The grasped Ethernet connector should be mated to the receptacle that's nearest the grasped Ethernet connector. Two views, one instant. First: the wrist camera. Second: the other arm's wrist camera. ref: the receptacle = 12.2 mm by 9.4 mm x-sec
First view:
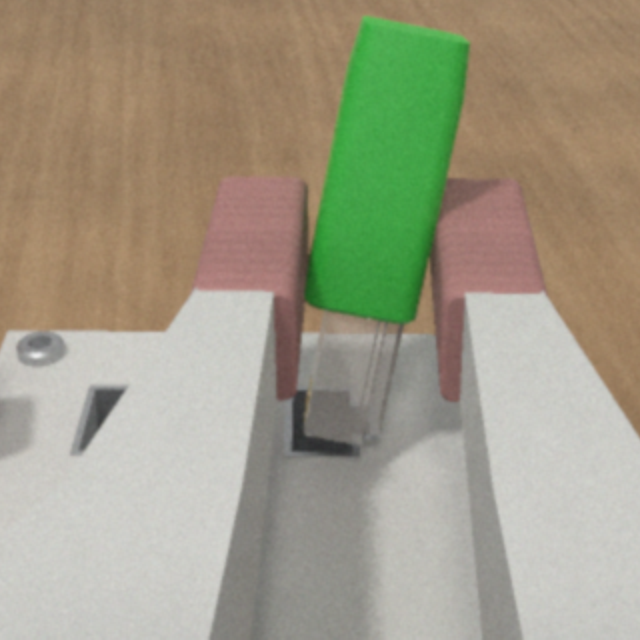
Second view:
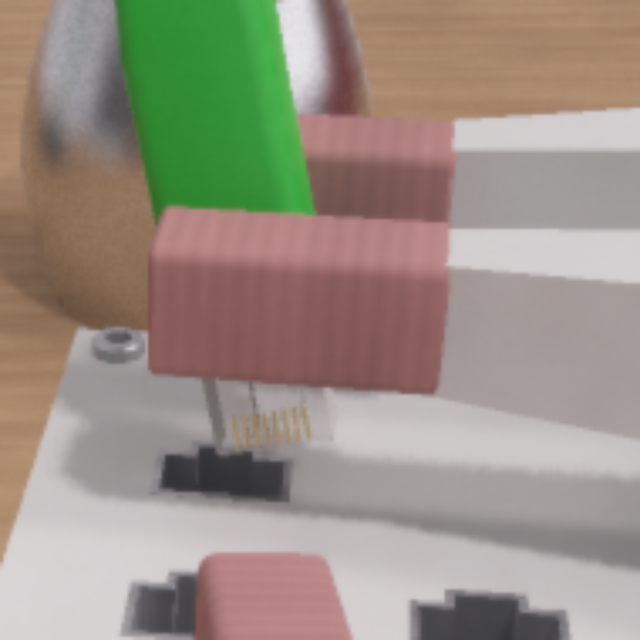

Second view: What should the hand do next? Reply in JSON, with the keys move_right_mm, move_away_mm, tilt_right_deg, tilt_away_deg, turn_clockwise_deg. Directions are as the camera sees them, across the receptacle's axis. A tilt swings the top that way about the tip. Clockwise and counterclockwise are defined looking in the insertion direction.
{"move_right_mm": -5.5, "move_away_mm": -1.0, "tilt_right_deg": 13, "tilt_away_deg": -11, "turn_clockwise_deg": -3}
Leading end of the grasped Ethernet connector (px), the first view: [332, 420]
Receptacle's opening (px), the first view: [321, 420]
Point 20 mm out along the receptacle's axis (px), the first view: [325, 278]
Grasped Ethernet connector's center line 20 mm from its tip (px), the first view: [366, 258]
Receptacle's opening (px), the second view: [221, 476]
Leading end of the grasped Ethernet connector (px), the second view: [278, 438]
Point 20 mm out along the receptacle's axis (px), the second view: [228, 295]
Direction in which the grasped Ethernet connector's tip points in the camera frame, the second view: [0.23, 0.92, 0.33]
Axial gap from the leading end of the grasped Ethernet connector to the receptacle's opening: 4.1 mm
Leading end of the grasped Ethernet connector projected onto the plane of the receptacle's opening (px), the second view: [276, 473]
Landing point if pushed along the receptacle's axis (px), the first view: [332, 448]
